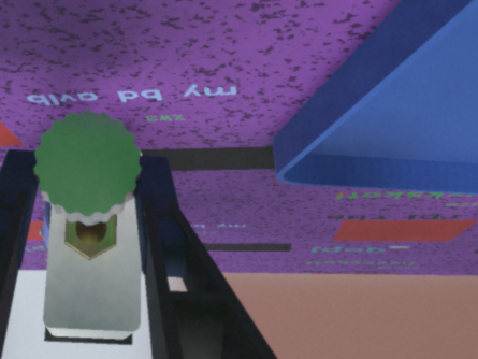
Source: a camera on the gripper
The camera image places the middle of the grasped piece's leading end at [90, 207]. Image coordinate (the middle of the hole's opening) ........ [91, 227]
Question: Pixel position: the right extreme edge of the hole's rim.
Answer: [106, 228]

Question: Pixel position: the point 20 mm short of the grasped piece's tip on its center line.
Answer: [89, 191]

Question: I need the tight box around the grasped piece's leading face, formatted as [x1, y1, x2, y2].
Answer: [73, 191, 106, 225]

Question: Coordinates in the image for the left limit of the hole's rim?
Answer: [75, 227]

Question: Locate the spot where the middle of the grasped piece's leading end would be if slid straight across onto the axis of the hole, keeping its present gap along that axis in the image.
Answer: [93, 207]

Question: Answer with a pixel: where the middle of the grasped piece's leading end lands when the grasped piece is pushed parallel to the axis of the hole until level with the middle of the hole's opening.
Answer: [88, 228]

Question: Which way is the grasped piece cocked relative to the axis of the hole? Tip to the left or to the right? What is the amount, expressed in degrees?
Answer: 2° right

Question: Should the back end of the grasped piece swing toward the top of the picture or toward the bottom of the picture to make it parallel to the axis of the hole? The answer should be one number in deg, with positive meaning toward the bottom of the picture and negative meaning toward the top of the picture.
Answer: -1

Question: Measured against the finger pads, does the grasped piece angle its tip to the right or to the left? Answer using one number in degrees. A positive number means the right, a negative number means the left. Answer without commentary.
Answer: 2
